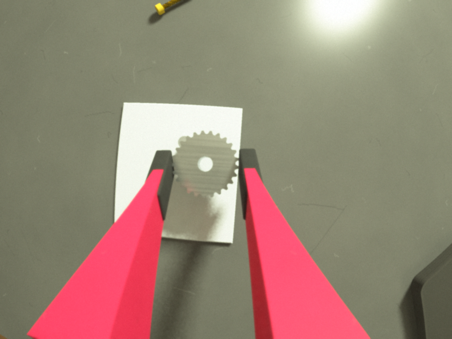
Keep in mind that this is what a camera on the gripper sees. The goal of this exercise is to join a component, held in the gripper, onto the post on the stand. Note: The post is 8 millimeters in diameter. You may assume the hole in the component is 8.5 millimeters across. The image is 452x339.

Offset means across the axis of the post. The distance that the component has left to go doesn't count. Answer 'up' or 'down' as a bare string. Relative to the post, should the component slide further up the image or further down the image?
up
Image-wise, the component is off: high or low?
Low
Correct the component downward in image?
No
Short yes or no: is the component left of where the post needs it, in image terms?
No
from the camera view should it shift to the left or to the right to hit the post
to the left
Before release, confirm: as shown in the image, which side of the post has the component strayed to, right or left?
Right
